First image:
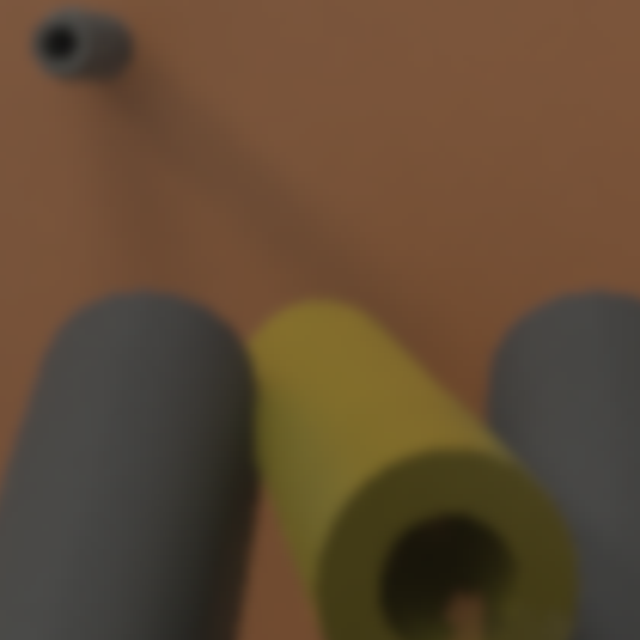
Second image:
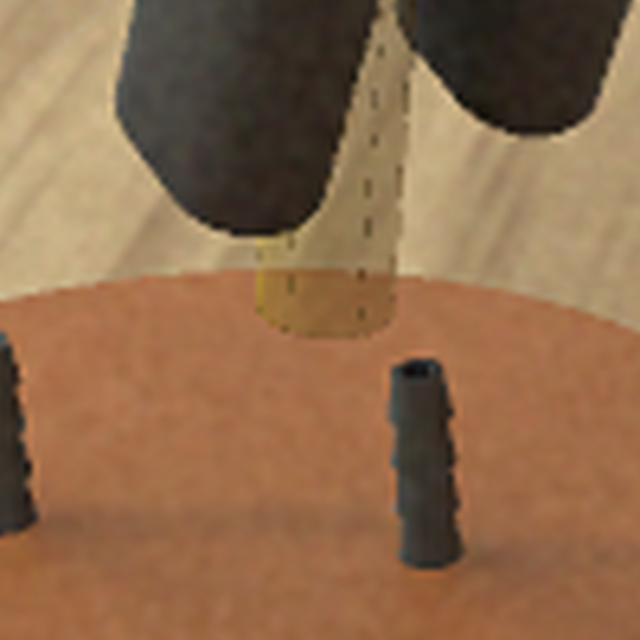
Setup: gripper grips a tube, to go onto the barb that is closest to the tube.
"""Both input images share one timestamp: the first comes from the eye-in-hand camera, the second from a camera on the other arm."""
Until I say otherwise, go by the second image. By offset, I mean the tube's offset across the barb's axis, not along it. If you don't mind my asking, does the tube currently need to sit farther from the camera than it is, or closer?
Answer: closer
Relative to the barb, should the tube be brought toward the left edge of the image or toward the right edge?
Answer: It should be brought toward the right edge.
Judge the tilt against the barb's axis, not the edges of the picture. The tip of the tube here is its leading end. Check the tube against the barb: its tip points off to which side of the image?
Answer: Left
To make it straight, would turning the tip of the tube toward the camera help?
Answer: No
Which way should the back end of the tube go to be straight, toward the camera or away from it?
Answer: Toward the camera, by 5°.
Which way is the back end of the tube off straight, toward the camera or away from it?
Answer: Away from the camera, by 5°.
